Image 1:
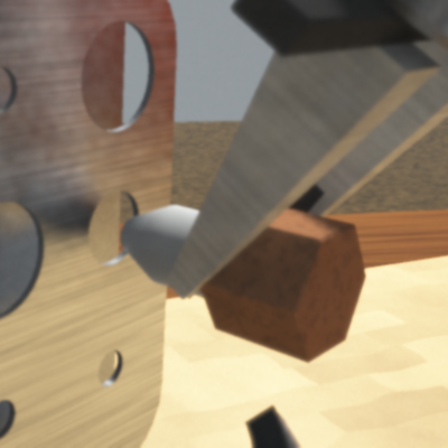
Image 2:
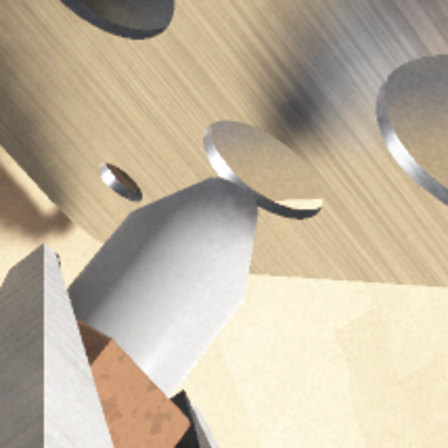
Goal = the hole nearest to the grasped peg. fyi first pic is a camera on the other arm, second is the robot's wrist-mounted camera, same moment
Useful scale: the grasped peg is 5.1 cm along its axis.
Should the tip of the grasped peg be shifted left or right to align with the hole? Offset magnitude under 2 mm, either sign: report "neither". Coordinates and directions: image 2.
neither
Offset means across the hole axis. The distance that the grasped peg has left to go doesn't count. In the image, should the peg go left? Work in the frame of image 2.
No
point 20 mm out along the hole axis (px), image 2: [172, 283]
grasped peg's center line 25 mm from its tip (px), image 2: [115, 344]
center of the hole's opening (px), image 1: [114, 227]
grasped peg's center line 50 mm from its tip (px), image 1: [331, 292]
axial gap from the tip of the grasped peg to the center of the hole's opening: 6.0 mm
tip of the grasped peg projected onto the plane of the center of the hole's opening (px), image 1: [112, 228]
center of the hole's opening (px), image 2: [260, 171]
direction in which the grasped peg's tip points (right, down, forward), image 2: [0.63, -0.71, 0.32]
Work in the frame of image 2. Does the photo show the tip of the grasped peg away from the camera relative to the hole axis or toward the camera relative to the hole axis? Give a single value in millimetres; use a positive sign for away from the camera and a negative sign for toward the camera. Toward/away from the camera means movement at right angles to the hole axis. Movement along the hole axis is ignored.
-0.5
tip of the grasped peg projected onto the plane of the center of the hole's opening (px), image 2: [257, 166]
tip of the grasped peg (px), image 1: [131, 233]
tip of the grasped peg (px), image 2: [231, 198]
